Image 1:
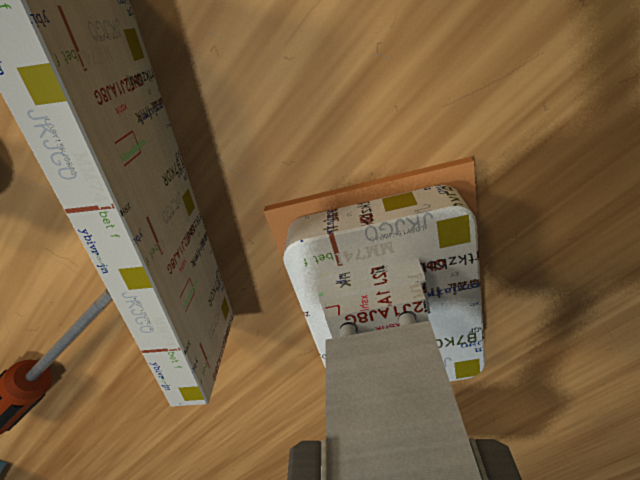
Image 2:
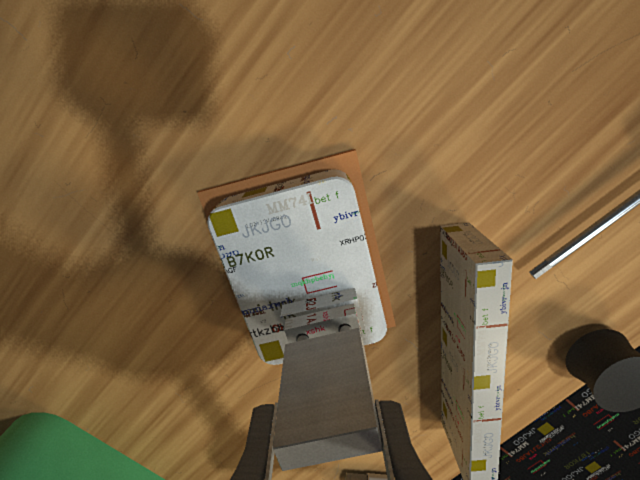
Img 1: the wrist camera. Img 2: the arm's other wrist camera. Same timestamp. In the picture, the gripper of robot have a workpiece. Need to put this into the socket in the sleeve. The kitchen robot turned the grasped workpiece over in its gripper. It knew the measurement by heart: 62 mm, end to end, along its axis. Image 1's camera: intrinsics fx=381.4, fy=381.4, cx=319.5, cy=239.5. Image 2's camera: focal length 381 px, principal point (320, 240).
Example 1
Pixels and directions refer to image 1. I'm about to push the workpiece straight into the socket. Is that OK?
Yes. It's lined up and straight, so guide it straight in.
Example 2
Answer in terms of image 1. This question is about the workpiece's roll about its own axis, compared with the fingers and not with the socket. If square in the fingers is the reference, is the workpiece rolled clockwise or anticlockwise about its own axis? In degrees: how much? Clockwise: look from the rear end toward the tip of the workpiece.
anticlockwise, 13°
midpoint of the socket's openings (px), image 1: (377, 323)
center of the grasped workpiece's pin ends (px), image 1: (376, 323)
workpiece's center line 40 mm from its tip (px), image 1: (394, 435)
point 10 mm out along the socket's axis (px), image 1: (381, 345)
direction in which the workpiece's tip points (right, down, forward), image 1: [0.01, -0.53, 0.85]
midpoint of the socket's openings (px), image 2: (323, 334)
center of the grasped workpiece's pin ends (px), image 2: (324, 334)
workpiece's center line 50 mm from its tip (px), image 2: (327, 420)
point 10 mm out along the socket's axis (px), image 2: (323, 347)
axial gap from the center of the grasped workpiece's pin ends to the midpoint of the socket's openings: 0 mm
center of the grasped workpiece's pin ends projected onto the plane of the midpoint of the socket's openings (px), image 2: (324, 334)
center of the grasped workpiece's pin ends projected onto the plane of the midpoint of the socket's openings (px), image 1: (376, 322)
